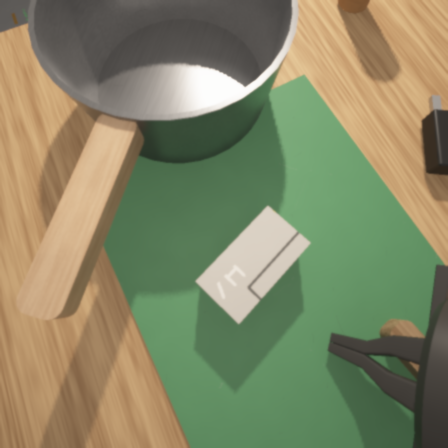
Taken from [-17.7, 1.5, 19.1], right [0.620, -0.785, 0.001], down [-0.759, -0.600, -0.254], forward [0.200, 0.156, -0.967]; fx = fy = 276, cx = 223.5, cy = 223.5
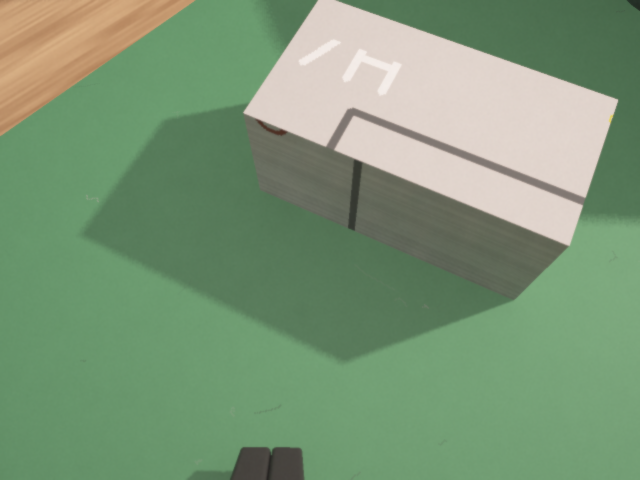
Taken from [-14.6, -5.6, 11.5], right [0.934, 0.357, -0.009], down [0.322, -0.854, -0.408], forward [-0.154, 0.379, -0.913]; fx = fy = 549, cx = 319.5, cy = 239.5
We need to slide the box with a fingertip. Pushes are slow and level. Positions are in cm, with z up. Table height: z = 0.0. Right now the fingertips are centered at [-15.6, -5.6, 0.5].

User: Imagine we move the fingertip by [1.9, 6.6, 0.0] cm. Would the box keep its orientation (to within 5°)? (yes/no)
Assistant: no
